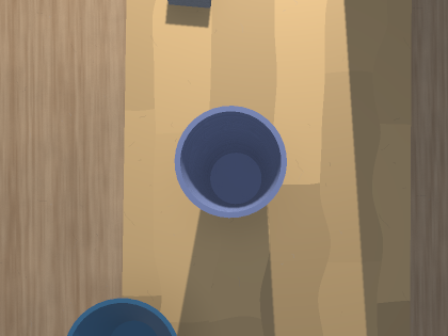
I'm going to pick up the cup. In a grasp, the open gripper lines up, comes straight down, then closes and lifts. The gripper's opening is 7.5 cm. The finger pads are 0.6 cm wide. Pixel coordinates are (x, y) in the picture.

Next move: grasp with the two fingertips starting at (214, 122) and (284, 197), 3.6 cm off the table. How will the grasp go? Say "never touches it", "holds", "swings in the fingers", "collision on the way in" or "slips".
holds
